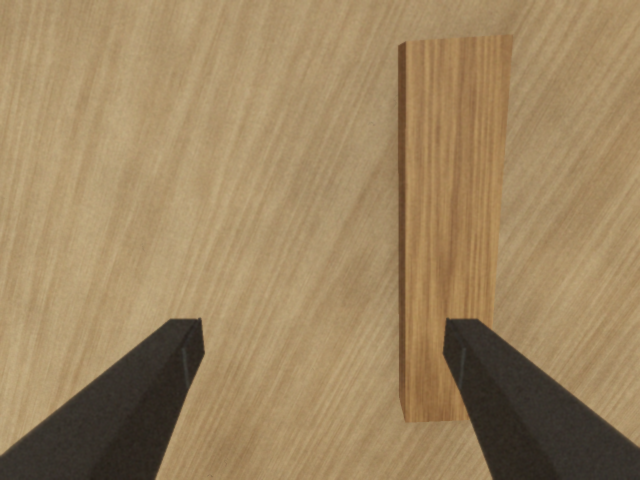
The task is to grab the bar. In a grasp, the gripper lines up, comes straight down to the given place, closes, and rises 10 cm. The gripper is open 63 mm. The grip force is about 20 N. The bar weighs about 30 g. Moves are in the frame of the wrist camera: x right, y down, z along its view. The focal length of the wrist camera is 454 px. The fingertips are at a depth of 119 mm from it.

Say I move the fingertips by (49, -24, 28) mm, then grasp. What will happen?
It's held firmly, and lifts cleanly.
